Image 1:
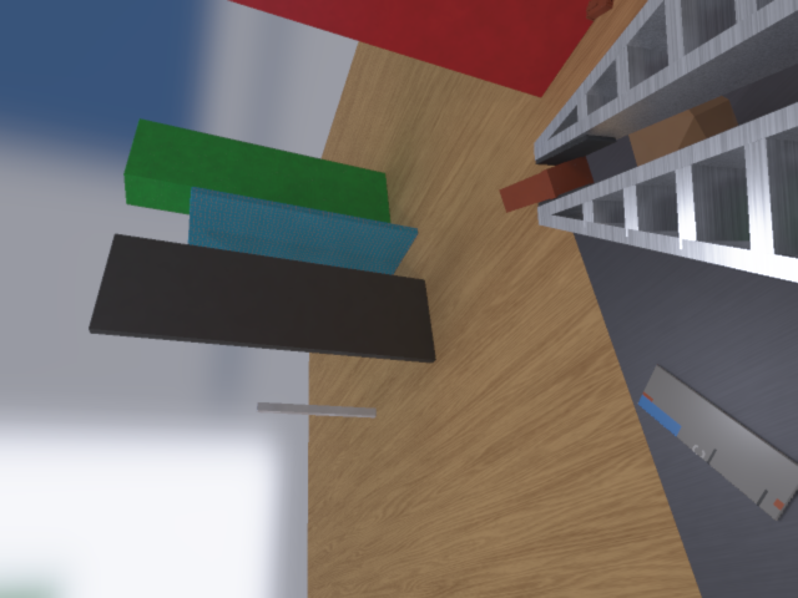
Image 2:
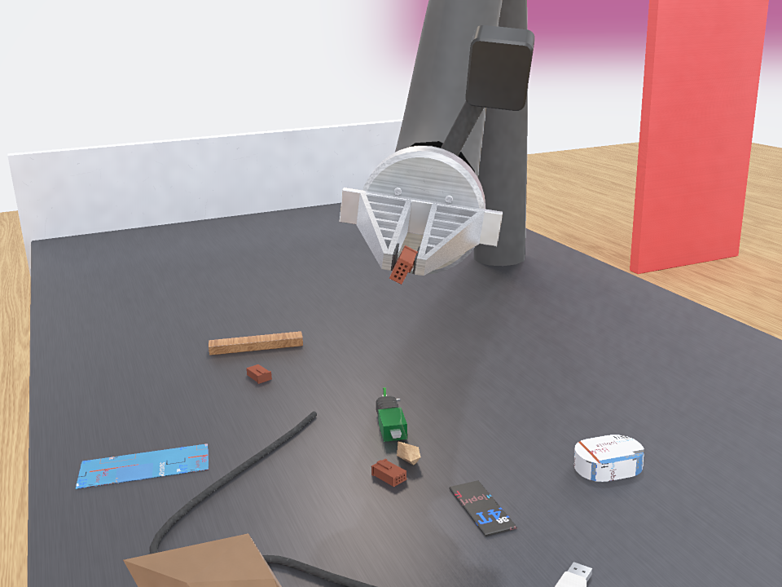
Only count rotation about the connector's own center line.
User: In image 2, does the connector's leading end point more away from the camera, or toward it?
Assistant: toward
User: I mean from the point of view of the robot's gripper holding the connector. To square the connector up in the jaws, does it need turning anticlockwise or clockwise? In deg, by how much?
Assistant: 19° clockwise
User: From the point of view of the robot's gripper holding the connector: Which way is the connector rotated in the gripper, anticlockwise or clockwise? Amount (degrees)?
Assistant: 19° anticlockwise
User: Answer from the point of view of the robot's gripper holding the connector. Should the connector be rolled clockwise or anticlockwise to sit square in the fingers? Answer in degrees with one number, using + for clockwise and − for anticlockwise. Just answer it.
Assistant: +19
